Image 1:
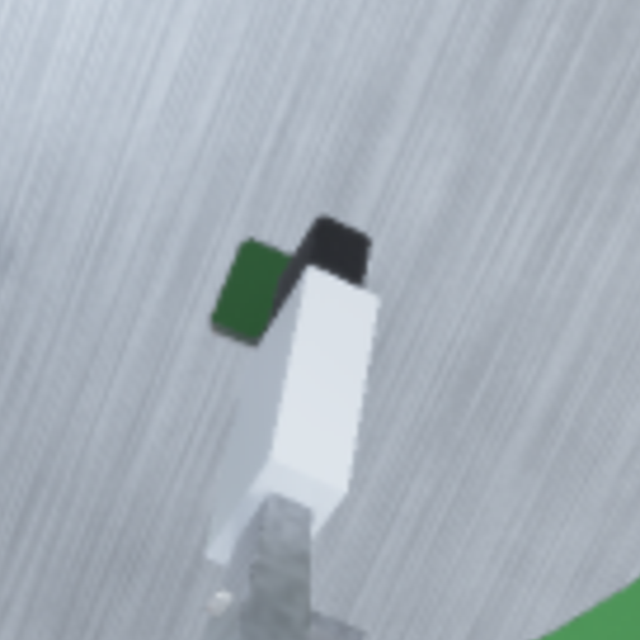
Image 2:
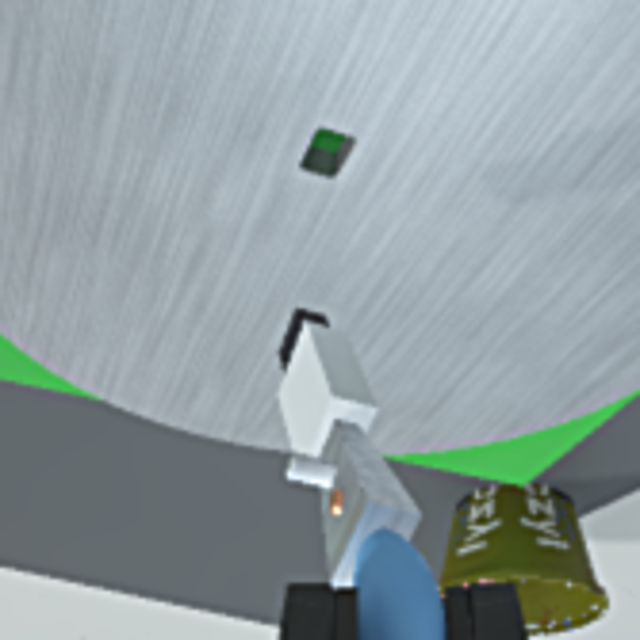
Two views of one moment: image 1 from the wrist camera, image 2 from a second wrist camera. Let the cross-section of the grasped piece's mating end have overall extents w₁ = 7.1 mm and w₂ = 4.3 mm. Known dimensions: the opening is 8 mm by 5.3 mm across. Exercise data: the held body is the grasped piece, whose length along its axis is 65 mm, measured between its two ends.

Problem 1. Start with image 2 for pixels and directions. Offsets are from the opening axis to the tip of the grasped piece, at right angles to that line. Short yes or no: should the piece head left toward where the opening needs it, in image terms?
No

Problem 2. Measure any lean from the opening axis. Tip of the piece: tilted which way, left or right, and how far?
10° to the left

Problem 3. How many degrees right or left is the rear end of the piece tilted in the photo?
10° right.

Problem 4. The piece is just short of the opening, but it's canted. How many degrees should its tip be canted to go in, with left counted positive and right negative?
-10°

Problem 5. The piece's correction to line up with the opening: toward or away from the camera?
Toward

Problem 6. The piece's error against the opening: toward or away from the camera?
Away

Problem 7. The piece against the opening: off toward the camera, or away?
away

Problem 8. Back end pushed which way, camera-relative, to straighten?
Away from the camera.
